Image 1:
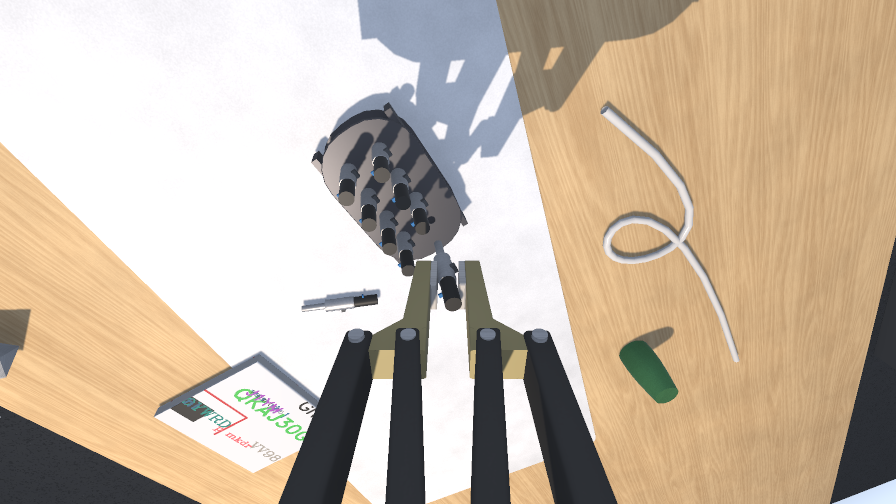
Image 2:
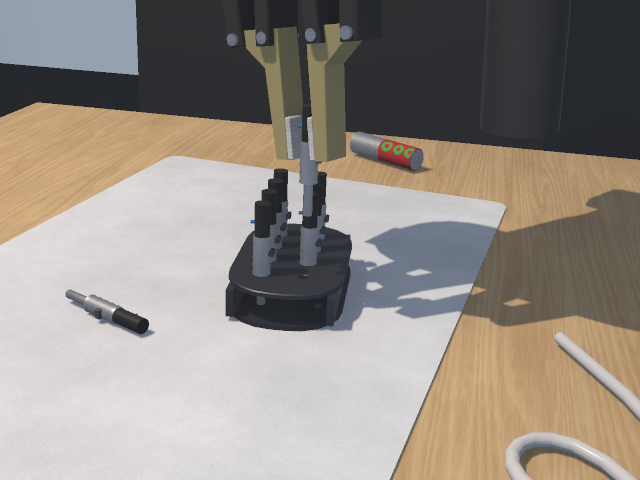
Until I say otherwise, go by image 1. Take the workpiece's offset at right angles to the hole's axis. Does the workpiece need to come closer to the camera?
No.
